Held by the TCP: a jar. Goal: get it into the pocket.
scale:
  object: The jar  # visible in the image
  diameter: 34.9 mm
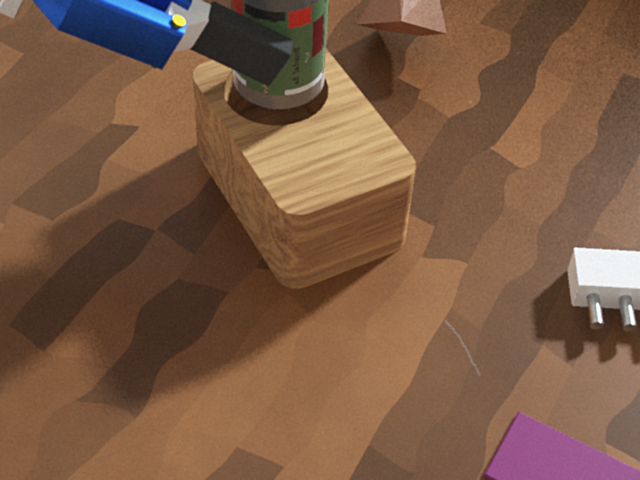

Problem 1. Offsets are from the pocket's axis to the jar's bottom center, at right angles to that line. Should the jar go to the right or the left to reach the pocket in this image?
The left
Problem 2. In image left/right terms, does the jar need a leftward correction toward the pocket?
Yes
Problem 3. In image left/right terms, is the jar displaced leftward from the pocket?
No
